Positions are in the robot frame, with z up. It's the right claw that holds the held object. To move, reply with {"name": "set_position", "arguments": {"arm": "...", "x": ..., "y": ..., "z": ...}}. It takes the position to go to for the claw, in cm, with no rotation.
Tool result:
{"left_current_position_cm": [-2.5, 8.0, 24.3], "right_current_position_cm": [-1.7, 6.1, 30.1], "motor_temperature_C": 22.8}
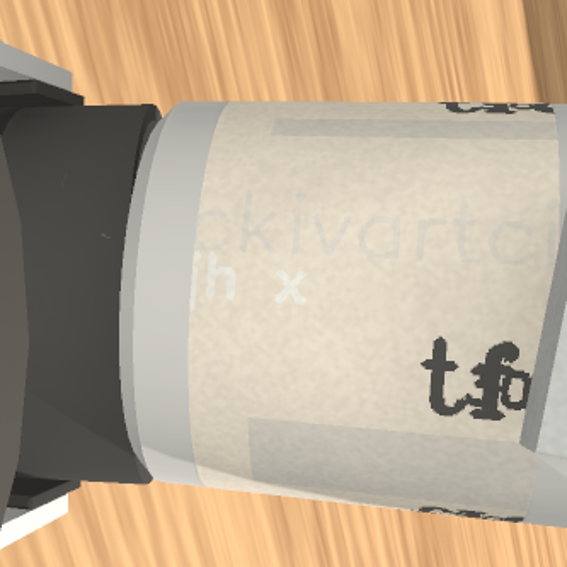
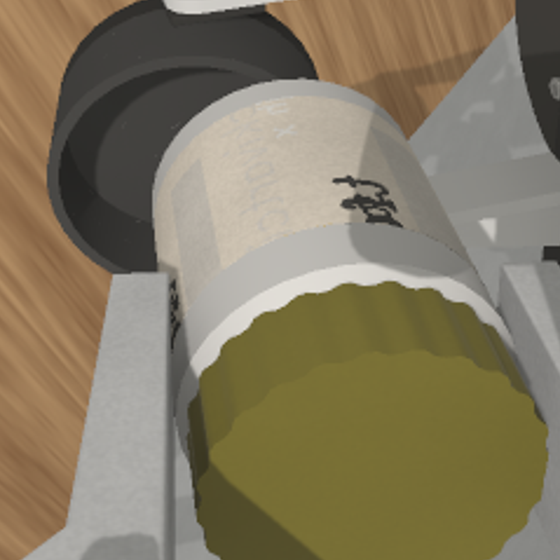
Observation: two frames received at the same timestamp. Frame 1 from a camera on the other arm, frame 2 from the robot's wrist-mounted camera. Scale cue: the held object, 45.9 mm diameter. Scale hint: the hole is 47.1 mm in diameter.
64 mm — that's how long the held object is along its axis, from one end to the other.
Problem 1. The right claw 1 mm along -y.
{"name": "set_position", "arguments": {"arm": "right", "x": -1.7, "y": 6.0, "z": 30.1}}

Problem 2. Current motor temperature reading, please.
22.8 C
